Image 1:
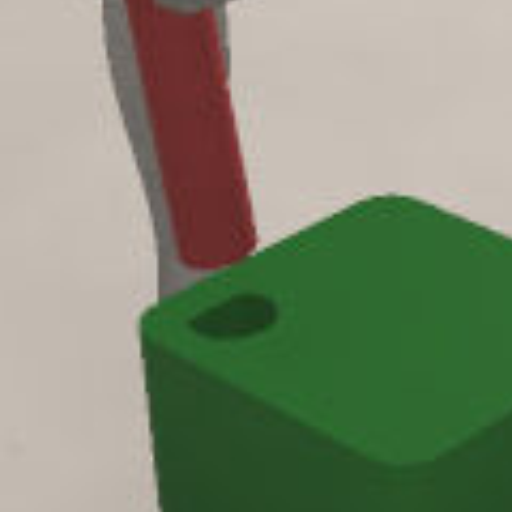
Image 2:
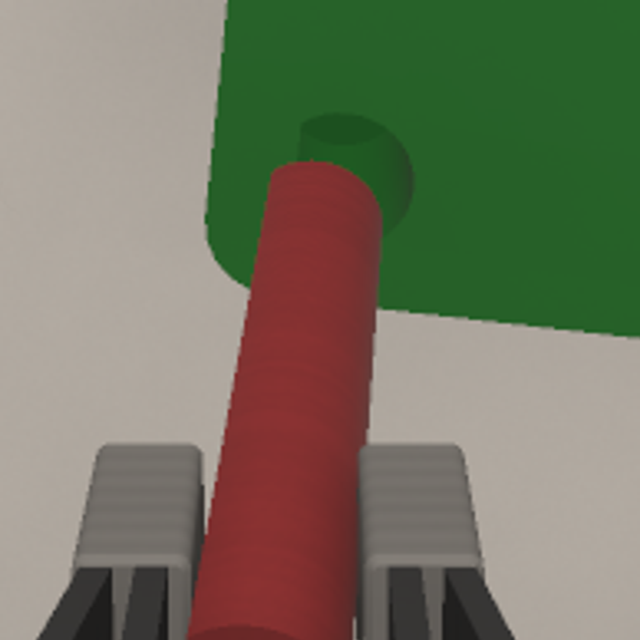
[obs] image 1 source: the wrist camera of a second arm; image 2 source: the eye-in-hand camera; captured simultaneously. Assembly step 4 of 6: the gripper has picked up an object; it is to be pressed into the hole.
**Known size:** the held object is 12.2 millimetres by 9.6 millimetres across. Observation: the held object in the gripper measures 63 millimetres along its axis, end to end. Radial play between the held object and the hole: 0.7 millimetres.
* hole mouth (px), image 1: (233, 315)
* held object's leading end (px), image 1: (217, 247)
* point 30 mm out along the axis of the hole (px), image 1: (215, 134)
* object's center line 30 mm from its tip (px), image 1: (181, 68)
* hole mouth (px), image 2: (340, 182)
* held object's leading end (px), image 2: (312, 224)
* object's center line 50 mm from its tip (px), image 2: (264, 578)
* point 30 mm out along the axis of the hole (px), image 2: (334, 323)
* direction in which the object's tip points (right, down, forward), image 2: [0.07, -0.41, 0.91]
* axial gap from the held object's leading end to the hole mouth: 10.7 mm
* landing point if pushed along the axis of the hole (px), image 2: (315, 179)
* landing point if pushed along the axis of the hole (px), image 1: (223, 310)
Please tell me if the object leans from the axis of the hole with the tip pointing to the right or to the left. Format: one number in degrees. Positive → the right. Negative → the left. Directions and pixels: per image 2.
2
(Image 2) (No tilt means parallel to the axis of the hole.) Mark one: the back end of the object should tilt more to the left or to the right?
right
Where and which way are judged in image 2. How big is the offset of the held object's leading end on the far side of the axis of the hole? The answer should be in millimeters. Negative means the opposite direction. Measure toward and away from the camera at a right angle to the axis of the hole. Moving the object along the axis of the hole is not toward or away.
-0.2
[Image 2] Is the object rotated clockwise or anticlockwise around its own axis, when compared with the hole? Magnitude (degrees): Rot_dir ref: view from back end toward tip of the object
anticlockwise, 6°
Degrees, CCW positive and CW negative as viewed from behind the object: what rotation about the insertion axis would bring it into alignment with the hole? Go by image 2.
-6°
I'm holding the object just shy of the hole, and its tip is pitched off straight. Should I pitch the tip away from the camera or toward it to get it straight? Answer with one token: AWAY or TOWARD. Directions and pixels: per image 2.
AWAY
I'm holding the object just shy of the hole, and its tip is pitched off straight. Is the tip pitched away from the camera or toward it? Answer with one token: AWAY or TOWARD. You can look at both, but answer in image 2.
TOWARD
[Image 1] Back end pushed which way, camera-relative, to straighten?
Away from the camera.
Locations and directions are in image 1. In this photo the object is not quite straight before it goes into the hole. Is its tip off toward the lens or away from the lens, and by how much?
Away from the lens, 2°
